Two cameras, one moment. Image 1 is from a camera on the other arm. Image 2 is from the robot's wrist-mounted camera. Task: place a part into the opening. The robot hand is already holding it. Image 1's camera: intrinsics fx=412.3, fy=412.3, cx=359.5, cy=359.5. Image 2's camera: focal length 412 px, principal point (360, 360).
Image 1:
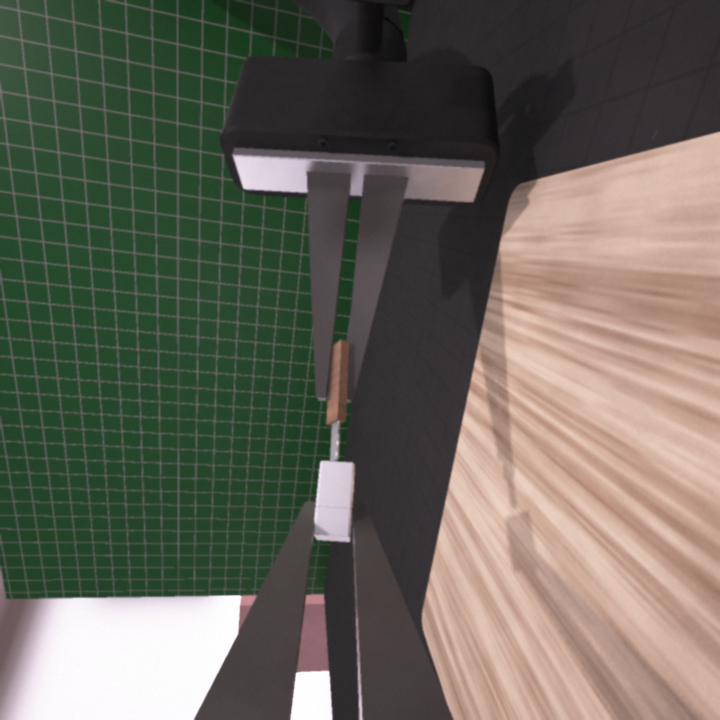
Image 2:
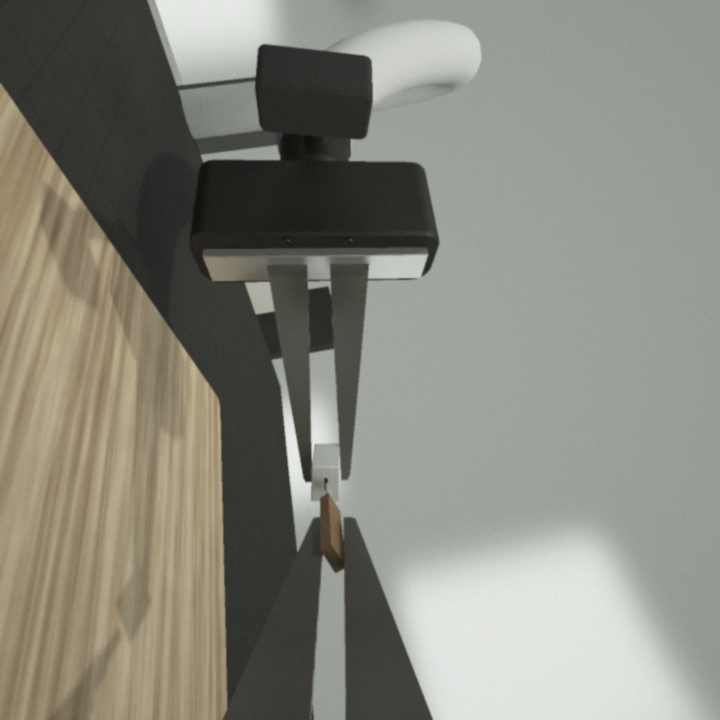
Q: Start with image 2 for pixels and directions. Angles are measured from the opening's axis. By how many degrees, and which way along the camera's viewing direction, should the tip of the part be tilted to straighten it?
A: 4° toward the camera
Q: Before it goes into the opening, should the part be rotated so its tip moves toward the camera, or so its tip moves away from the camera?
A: It should be rotated so its tip moves toward the camera.
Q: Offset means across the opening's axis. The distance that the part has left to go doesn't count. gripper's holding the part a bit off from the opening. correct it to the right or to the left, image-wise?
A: to the left
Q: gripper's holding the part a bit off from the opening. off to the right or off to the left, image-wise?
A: to the right
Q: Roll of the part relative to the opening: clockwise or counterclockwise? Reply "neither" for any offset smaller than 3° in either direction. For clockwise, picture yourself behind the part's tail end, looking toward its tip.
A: Counterclockwise
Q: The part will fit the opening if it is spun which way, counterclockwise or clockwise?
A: clockwise
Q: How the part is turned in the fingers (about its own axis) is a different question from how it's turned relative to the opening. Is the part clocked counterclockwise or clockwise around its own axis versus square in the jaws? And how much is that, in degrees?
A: Counterclockwise, 31°
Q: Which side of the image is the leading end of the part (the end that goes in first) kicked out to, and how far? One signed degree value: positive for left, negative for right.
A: 2°
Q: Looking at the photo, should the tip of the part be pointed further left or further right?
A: It should be pointed further right.
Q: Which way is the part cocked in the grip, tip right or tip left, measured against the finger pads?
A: Left
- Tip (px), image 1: (334, 460)
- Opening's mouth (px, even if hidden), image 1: (338, 467)
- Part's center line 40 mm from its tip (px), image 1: (338, 361)
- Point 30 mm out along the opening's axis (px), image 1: (344, 392)
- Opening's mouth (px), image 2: (325, 484)
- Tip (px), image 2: (329, 488)
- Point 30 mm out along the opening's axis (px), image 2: (323, 528)
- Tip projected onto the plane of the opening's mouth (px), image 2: (329, 484)
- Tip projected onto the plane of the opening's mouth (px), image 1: (333, 467)
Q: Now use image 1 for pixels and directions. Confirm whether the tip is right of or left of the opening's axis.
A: Left
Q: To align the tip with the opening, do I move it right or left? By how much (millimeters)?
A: Right, 1.7 mm
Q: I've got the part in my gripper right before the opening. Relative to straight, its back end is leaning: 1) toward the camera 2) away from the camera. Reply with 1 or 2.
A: 1
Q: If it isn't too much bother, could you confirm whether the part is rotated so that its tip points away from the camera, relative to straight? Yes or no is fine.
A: Yes
